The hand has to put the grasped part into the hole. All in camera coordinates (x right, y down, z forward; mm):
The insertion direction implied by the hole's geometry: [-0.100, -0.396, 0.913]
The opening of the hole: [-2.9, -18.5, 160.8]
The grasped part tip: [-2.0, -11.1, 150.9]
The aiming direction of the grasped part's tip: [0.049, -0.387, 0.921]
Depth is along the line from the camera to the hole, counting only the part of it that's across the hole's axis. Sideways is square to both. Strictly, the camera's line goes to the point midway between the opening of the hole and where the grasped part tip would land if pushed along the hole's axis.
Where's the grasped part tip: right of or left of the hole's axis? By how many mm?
1.0 mm left
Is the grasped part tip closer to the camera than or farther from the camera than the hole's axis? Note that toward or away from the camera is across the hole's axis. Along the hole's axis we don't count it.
Farther
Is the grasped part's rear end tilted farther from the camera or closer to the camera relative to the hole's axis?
Closer
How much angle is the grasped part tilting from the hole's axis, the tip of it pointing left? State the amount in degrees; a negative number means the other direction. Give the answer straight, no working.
-8.1
